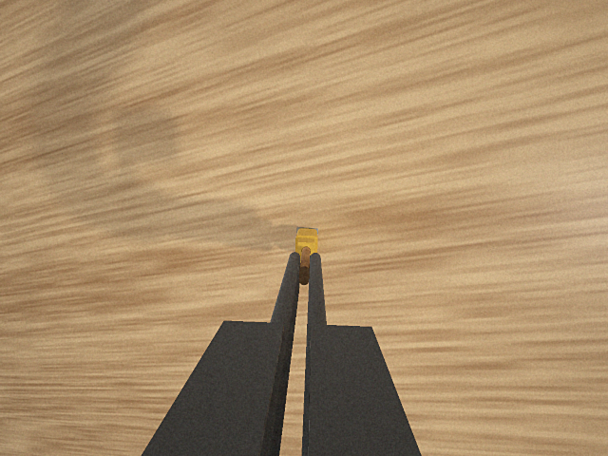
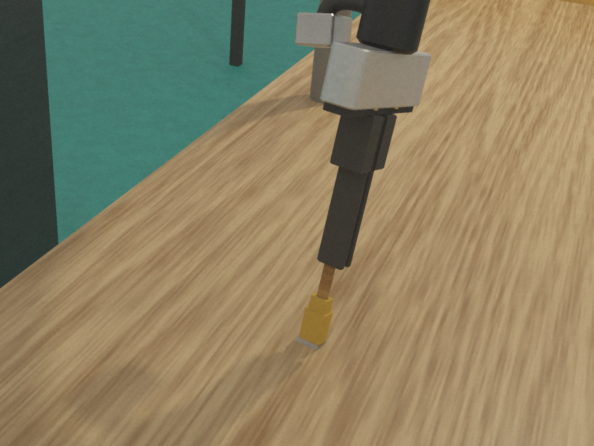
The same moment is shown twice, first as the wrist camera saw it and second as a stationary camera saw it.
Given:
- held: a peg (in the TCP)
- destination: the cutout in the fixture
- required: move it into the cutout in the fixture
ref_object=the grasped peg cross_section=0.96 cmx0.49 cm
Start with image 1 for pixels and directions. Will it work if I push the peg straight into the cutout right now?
Yes. It's lined up and straight, so push it straight in.
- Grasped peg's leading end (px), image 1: (305, 254)
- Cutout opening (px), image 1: (305, 254)
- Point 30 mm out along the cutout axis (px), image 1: (304, 270)
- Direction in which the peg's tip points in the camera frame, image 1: [0.03, -0.18, 0.98]
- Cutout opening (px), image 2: (322, 296)
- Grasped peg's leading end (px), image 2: (322, 296)
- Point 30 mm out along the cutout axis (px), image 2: (331, 260)
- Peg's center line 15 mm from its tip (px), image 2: (326, 278)
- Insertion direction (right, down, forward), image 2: [-0.21, 0.93, 0.29]
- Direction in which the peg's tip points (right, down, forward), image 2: [-0.21, 0.93, 0.29]
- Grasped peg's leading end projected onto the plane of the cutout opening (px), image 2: (322, 296)
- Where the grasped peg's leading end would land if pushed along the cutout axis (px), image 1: (305, 254)
